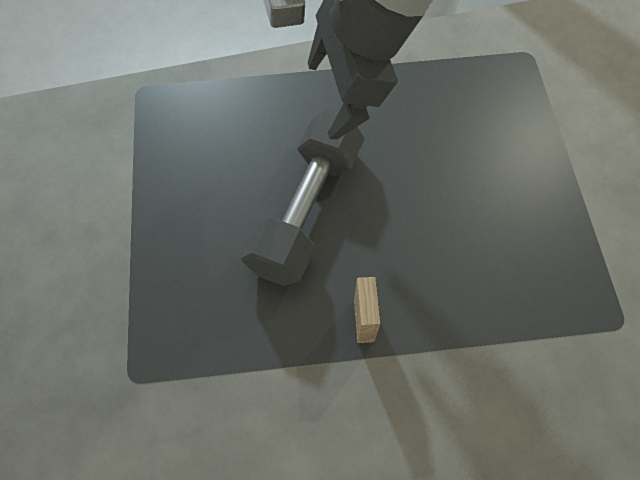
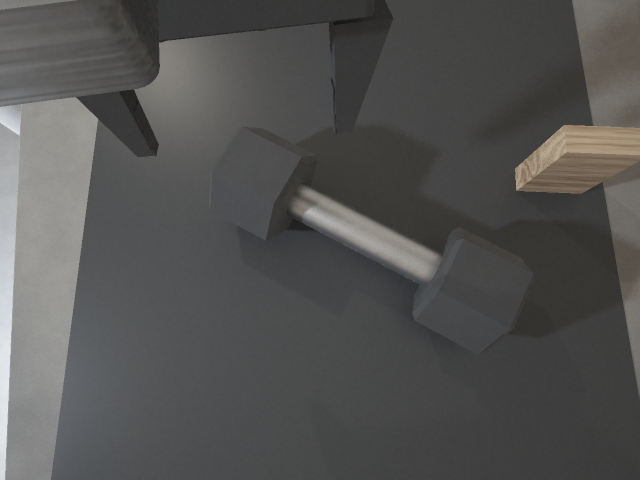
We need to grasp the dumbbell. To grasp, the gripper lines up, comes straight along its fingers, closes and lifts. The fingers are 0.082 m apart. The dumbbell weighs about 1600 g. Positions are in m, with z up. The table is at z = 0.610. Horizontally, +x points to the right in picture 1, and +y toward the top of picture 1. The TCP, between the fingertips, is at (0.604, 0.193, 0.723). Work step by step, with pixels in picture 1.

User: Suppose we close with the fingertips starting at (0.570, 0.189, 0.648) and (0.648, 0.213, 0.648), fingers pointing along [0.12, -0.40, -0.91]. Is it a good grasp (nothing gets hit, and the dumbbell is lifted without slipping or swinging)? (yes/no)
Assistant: Open fingertips: (291, 145) and (360, 128)
Their height above the table: 0.038 m
Way in: clear.
The fingers overlap it by 0.025 m from their tips.
They meet a corner or a slope.
That's too steep for friction to hold.
Answer: no
